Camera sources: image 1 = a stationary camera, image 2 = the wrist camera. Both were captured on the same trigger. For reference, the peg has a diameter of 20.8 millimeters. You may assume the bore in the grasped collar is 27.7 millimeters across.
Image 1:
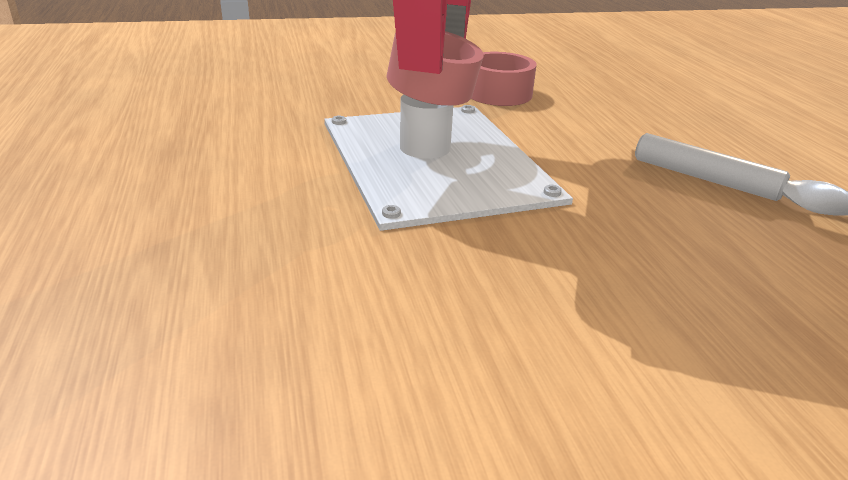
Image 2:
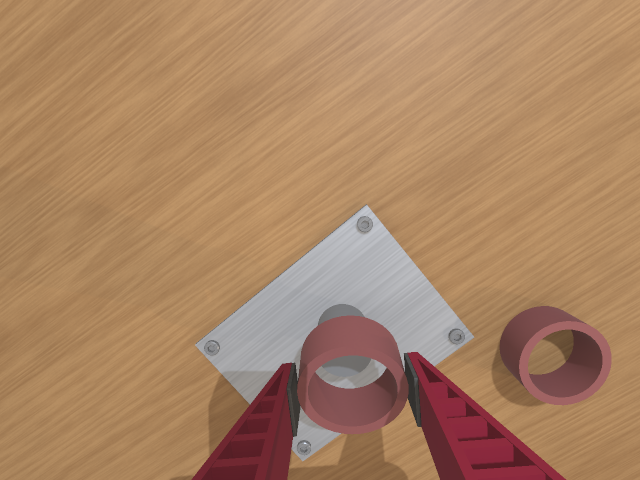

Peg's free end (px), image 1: (427, 98)
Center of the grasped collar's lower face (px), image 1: (429, 85)
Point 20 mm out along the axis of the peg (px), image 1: (429, 47)
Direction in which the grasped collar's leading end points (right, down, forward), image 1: [-0.22, 0.79, 0.57]
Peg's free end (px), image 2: (344, 350)
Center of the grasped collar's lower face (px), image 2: (349, 357)
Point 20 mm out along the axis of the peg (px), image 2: (346, 380)
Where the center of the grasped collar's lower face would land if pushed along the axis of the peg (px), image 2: (349, 350)
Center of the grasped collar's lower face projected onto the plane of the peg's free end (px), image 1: (429, 97)
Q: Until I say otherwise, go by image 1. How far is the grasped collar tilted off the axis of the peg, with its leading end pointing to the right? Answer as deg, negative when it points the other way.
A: -10
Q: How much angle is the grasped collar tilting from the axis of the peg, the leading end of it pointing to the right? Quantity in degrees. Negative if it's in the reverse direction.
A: -10
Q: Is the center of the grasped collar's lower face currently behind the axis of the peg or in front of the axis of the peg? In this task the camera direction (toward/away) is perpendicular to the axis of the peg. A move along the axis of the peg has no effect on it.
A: Behind
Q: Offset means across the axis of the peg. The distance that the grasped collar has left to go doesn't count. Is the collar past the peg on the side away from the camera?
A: Yes
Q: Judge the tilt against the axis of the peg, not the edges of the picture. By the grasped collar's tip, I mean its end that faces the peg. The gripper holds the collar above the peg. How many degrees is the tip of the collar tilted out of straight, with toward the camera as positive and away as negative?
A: -4°
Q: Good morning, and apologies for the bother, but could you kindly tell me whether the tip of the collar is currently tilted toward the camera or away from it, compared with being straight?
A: Away
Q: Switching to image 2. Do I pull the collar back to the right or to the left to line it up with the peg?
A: left
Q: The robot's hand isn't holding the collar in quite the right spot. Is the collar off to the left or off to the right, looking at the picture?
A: It's off to the right.
